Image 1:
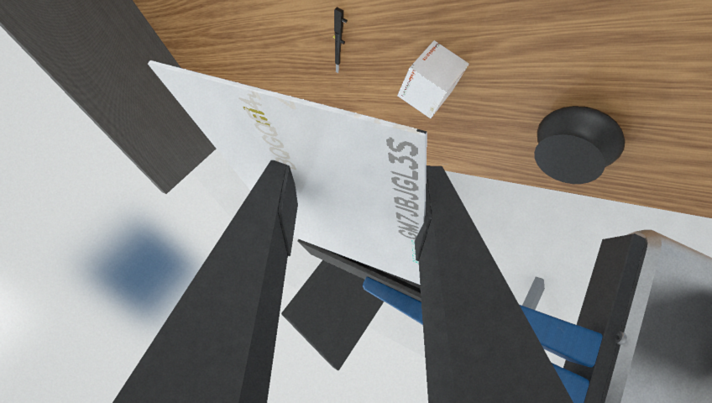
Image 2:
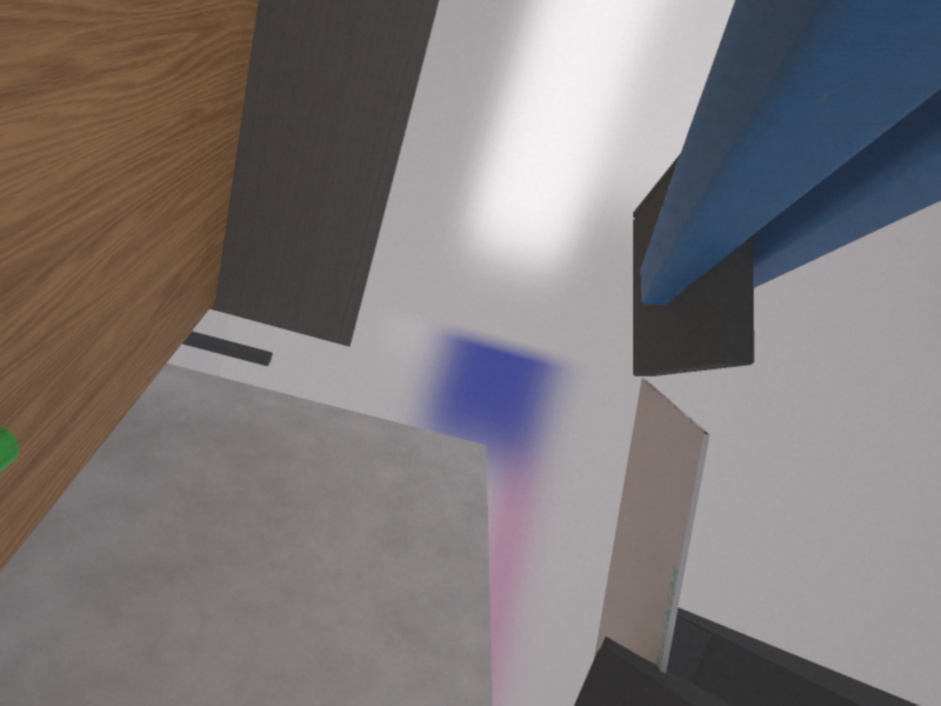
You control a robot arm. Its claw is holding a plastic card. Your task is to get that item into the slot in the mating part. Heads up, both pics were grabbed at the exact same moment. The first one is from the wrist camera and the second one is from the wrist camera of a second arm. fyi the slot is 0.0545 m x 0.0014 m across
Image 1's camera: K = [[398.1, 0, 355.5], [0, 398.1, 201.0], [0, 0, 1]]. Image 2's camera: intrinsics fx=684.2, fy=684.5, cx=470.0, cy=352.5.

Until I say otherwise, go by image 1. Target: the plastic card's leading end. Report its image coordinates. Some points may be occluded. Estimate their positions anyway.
[350, 257]

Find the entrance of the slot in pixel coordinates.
[369, 267]

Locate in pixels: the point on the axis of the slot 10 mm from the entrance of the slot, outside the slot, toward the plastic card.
[369, 264]

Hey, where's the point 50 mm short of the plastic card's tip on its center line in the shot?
[319, 192]

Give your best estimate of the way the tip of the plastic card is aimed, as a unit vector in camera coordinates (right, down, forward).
[0.14, 0.44, 0.88]

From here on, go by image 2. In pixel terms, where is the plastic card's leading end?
[668, 400]

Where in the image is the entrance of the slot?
[679, 372]

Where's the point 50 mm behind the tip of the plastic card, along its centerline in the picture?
[626, 641]

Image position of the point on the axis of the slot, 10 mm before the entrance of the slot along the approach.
[680, 427]

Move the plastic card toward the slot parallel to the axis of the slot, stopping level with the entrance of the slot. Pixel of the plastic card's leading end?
[668, 373]

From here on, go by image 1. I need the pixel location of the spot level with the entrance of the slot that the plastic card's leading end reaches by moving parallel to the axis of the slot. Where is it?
[351, 259]

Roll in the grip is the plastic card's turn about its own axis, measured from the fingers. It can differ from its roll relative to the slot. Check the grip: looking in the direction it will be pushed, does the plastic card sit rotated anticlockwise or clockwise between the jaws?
It sits rotated clockwise between the jaws.

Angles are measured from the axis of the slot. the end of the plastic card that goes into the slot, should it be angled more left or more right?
left

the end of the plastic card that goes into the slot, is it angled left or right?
right

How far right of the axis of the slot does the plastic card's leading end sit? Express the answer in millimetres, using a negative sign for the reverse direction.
-6.6

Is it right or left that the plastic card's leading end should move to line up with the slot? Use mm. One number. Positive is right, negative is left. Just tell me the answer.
6.6

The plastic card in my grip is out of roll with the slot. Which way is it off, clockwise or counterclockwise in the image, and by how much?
Counterclockwise, by 2.0°.

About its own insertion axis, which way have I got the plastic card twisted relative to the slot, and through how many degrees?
Counterclockwise, through 2.0 degrees.

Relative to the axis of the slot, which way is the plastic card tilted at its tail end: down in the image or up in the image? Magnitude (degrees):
Up, 11.2°

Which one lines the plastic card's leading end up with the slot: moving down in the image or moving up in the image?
Down

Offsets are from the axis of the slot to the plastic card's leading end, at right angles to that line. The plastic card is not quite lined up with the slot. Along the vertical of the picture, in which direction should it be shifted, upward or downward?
Downward
